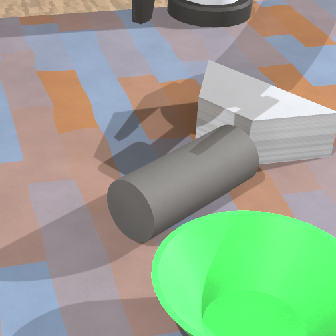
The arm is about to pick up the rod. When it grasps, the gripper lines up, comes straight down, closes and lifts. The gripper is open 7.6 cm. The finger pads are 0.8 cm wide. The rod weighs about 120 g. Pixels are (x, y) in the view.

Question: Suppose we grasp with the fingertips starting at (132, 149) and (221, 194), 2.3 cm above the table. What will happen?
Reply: It's held firmly, and lifts cleanly.
